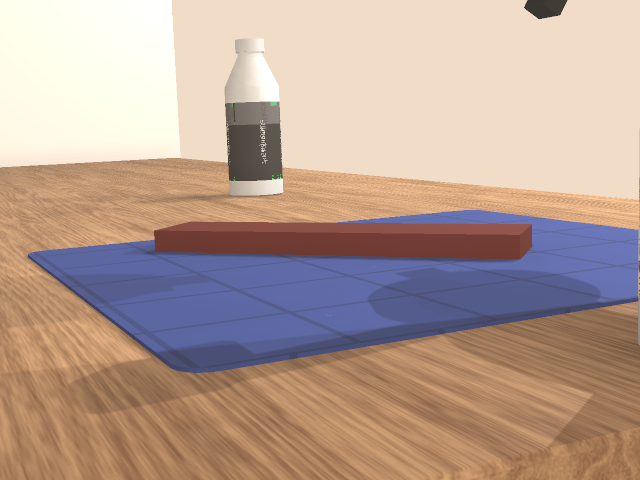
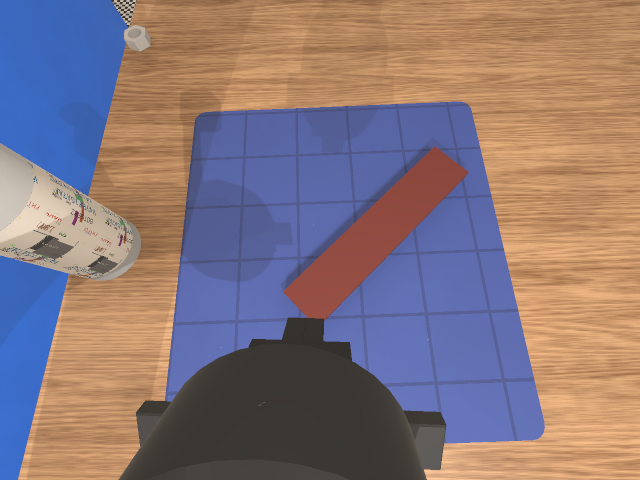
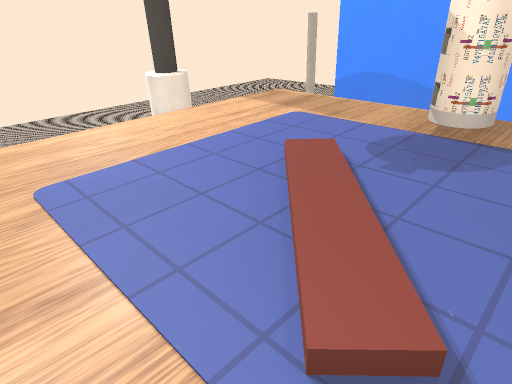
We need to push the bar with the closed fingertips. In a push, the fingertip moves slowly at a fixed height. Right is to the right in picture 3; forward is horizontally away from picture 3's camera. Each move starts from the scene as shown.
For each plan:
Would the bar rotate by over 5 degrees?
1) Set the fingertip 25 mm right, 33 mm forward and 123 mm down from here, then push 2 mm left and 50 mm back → No
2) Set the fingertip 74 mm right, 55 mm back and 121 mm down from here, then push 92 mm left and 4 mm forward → Yes
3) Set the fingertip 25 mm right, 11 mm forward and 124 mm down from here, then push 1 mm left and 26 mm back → No
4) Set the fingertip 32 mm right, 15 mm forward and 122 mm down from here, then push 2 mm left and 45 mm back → No
